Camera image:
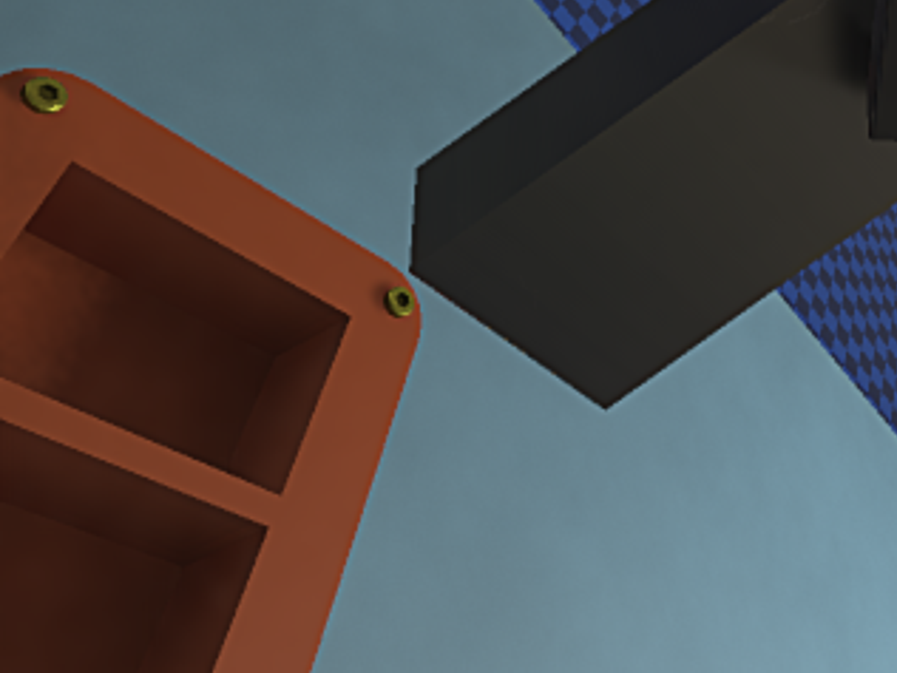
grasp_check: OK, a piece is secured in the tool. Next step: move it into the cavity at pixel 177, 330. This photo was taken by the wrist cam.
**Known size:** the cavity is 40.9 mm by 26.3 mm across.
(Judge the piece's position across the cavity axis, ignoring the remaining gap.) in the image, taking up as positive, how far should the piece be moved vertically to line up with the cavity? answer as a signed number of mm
+16 mm

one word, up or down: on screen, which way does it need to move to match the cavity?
up

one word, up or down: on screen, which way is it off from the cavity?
down

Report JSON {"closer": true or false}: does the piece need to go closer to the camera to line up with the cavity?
{"closer": true}

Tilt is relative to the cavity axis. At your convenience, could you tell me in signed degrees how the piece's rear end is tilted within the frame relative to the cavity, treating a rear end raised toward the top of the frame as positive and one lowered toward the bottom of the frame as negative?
+7°

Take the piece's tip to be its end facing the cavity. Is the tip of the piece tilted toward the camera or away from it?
toward

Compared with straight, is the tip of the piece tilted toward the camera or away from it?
The tip is tilted 18° toward the camera.

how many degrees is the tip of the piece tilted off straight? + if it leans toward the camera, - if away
+18°
